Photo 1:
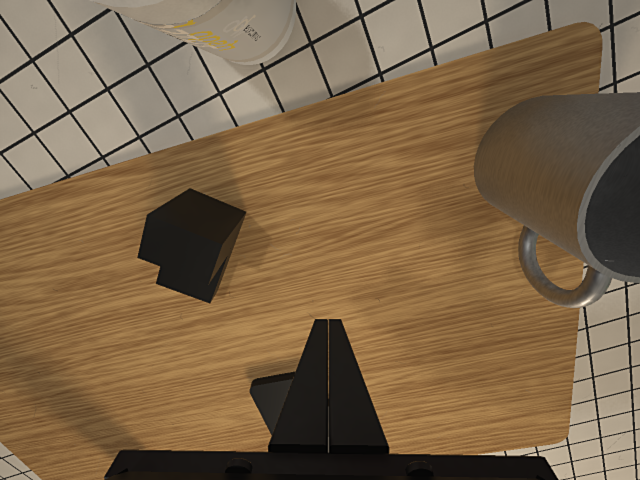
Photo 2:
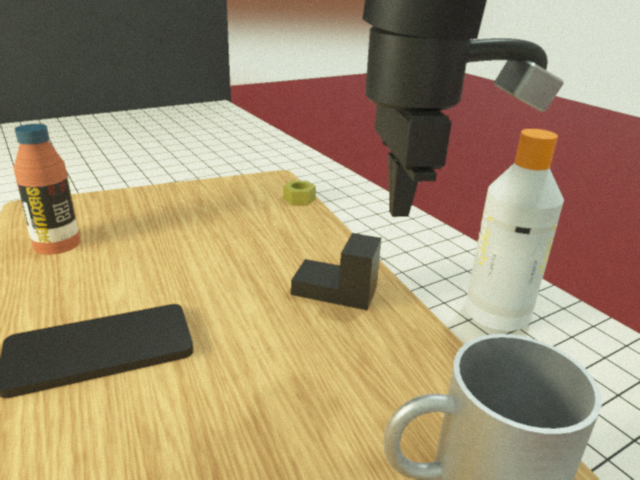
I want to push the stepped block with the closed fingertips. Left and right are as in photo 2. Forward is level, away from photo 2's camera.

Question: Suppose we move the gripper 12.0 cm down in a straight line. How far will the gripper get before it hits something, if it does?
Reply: All the way
